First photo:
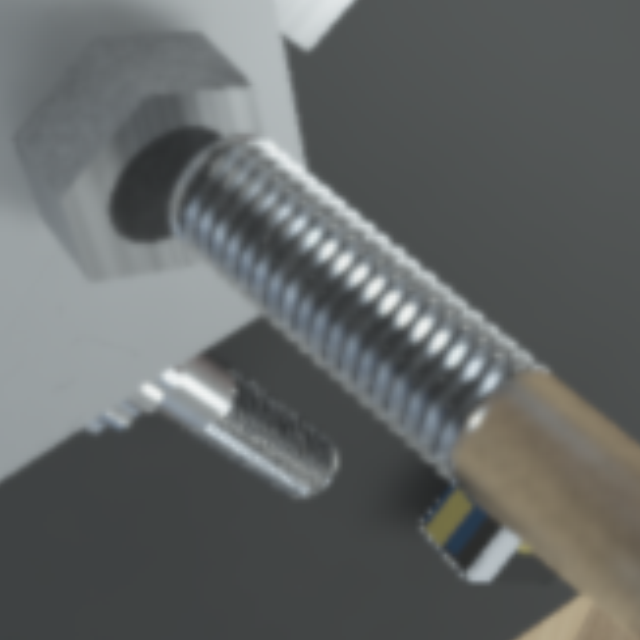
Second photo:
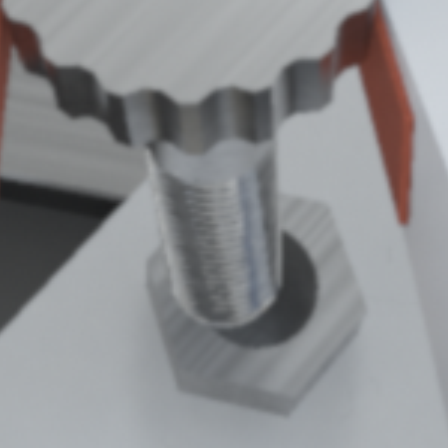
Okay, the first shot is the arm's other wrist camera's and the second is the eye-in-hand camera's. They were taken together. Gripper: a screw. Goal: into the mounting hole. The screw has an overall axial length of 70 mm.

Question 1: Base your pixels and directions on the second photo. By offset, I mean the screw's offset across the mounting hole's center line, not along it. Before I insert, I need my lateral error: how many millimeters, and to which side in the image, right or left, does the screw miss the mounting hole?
3.5 mm, left

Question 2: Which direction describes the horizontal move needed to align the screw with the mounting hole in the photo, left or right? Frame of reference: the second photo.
Right

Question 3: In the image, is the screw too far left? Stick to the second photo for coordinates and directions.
Yes

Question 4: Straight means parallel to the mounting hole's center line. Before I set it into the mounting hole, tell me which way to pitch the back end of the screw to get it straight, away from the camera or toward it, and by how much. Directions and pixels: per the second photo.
Toward the camera by 3.5°

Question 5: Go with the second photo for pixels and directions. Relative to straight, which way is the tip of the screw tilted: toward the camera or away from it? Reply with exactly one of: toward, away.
toward

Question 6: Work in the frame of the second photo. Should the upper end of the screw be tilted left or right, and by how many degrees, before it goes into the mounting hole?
Right, 5.3 degrees

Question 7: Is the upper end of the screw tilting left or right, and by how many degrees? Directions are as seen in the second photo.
Left, 5.3 degrees

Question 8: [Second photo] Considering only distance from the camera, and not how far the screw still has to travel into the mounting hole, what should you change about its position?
Move it farther from the camera

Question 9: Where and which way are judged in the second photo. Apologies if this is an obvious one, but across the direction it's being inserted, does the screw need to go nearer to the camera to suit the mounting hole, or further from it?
further

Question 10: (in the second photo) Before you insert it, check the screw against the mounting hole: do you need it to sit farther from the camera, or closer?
Farther
